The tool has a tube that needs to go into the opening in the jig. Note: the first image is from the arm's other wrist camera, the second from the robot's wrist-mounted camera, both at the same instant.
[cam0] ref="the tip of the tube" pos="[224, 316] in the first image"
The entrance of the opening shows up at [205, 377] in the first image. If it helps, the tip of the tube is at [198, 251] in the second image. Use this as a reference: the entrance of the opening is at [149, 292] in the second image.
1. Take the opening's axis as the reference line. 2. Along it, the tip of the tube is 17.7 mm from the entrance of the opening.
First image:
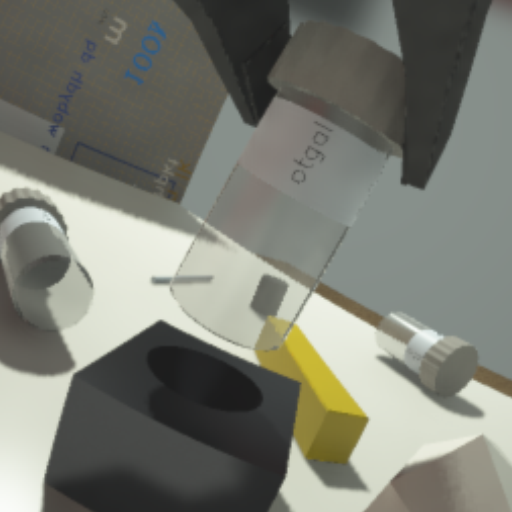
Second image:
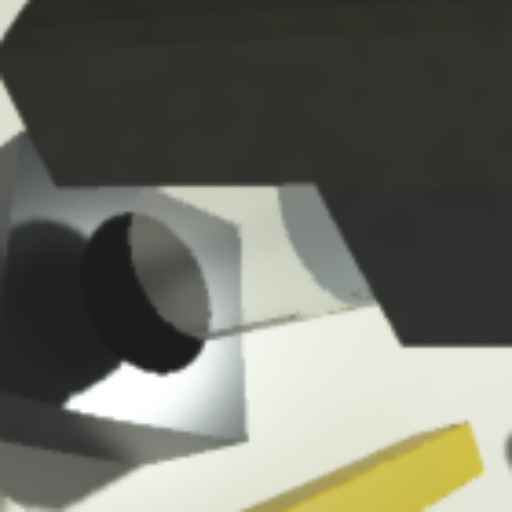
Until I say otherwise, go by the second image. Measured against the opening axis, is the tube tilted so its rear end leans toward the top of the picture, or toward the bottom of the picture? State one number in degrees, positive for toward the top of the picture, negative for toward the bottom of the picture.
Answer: -5
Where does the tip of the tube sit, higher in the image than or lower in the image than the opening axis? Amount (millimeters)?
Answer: higher, 2.9 mm
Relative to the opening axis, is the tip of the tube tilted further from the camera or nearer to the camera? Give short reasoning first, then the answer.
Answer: If it were straight, the tube would be seen about 47° from end-on
It's seen about 42° from end-on
Its rear end leans 47 - 42 = 5° nearer to the camera, so its tip points further from the camera
Answer: further
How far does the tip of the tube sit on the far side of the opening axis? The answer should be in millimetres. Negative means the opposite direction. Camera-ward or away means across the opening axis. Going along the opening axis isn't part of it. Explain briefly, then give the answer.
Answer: The second image: tip at [198, 251], opening at [149, 292]
The first image: tip at [224, 316], opening at [205, 377]
Let g be the gap along the axis, d the offset away from the second image's camera, and s the offset downward in the second image
s ≈ -2.9 mm
In the second image it looks 9.8 mm out along the axis: 0.68 g + 0.73 d + 0.01 s = 9.8
In the first image it looks 14.4 mm out along the axis: 0.91 g + 0.37 d + 0.19 s = 14.4
Solving: g = 17.6 mm, d = -3.0 mm
Answer: -3.0
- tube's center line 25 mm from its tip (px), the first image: [278, 221]
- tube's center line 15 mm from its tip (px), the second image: [264, 230]
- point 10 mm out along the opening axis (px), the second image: [186, 276]
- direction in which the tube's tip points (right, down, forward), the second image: [-0.83, 0.25, 0.50]
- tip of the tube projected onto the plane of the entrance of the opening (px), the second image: [130, 282]
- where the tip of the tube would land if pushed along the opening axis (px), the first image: [197, 381]
